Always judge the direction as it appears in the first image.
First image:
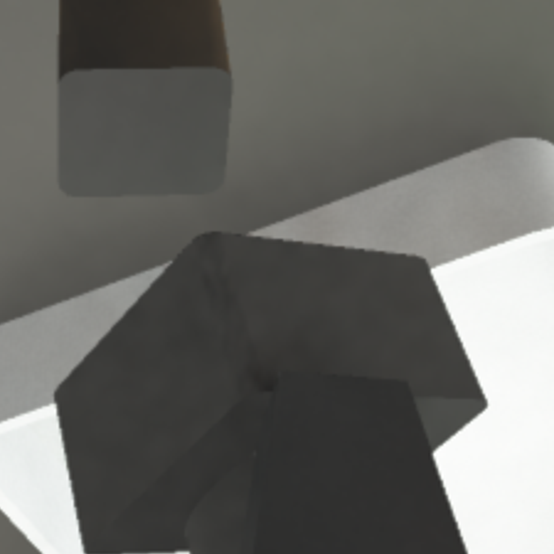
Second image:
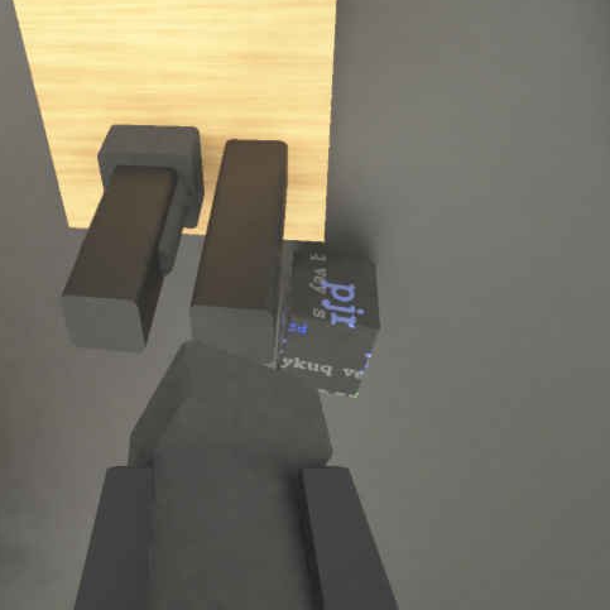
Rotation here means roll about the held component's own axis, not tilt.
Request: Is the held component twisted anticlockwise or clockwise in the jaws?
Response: Clockwise
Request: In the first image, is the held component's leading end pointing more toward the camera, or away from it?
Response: Away
